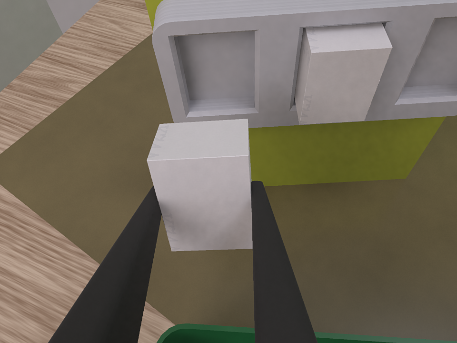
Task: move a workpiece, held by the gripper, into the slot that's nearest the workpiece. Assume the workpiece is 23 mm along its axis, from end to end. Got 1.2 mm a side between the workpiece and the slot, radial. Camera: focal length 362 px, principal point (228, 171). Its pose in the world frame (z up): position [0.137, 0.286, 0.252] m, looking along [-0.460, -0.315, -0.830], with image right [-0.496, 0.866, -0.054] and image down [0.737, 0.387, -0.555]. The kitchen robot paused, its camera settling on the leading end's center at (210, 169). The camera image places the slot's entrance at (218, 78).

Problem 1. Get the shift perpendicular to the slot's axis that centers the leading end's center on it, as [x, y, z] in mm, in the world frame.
[-2.2, 3.6, 1.4]
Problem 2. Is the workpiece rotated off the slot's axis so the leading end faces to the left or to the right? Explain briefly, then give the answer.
Leading end at (210, 169)
20 mm back along its center line: (206, 202)
If it were straight, that would be at (210, 213)
The difference has a component of 3.6 px to the left
At about 2.72 px/mm, that's 3.6 / 2.72 = 1.3 mm
Its back end leans asin(1.3 / 20) = 4° that way, so its leading end points to the right
So: right
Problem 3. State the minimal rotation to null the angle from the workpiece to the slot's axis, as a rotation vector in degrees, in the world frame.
[-10, 16, 2]
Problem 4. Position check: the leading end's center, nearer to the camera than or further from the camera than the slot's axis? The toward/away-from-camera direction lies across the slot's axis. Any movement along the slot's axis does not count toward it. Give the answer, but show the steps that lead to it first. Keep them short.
Leading end at (210, 169), slot at (218, 78)
Gap along the axis ≈ 51.1 mm
Pushed straight in, it lands at (210, 81)
Its miss has a component of 2.8 px further from the camera
Scale that way ≈ 1.59 px/mm
Offset = 2.8 / 1.59 = 1.8 mm
So: further
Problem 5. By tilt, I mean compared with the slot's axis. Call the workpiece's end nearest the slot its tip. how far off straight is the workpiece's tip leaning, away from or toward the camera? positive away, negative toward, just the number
+18°
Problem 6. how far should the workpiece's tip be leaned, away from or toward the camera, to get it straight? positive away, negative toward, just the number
-18°
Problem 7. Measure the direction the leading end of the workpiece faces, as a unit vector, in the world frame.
[-0.83, -0.46, -0.32]
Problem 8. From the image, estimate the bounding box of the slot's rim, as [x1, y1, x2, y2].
[173, 34, 255, 114]
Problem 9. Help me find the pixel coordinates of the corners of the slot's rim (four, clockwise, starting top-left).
(173, 39), (255, 34), (254, 110), (189, 114)
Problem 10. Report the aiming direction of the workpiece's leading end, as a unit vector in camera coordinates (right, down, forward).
[0.03, -0.61, 0.79]
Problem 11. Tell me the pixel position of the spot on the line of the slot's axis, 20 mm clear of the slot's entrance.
(219, 109)
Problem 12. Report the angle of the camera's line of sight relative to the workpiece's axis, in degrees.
38°
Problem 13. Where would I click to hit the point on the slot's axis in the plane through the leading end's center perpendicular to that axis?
(220, 166)
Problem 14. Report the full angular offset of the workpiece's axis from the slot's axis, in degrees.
19°
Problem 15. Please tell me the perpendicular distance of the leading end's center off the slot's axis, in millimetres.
4.5 mm
